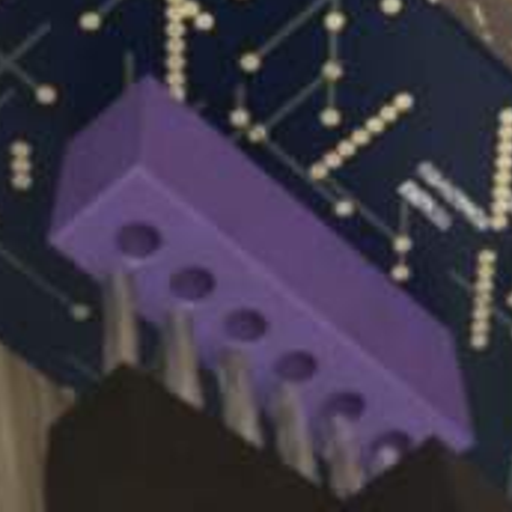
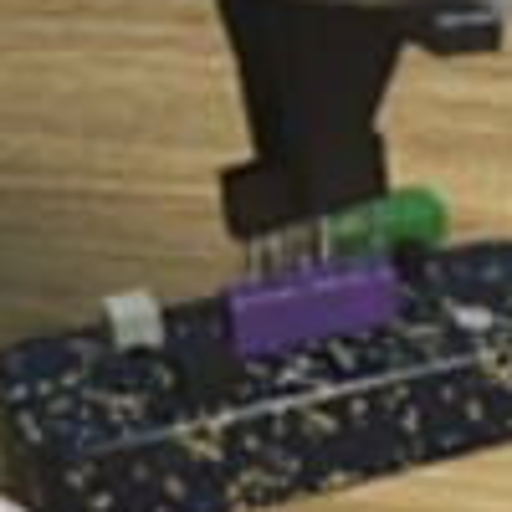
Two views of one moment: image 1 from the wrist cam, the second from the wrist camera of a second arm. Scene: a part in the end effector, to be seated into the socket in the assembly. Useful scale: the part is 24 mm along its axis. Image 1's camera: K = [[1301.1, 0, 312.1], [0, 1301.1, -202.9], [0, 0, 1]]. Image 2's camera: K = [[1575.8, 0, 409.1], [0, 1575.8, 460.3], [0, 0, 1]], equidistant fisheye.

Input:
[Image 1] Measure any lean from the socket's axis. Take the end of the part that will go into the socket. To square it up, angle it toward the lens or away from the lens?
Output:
Away from the lens
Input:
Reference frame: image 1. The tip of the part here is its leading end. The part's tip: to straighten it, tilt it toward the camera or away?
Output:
Away, by 2.3°.
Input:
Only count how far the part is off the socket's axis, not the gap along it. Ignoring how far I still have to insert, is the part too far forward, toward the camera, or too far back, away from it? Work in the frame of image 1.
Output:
It's too far forward.
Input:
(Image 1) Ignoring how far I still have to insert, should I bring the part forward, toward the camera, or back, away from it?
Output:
I should bring it back.
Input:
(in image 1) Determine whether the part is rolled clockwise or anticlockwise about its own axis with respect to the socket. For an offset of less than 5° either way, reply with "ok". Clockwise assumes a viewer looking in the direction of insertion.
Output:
ok
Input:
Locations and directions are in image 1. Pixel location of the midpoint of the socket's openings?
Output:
[270, 350]
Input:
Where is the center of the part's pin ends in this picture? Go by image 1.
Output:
[258, 375]
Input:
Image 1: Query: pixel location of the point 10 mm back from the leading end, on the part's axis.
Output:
[281, 504]
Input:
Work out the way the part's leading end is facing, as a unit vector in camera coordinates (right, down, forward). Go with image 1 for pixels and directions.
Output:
[-0.17, -0.36, 0.92]
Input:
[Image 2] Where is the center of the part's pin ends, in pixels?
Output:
[313, 261]
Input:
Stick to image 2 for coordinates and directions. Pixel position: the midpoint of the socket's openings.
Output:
[308, 277]
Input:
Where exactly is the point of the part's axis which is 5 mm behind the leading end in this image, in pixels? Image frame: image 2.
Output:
[311, 239]
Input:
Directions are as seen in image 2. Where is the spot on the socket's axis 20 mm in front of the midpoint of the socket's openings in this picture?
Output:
[305, 182]
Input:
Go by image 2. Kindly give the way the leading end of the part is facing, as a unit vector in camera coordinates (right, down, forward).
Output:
[0.06, 0.77, 0.64]
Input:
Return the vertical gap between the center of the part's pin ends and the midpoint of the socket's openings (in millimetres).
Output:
3.2 mm
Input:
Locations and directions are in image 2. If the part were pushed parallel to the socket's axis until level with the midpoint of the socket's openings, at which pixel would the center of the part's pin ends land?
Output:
[314, 276]
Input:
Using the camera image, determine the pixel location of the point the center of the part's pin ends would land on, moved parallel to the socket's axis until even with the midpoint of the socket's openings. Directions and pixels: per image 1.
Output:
[258, 340]
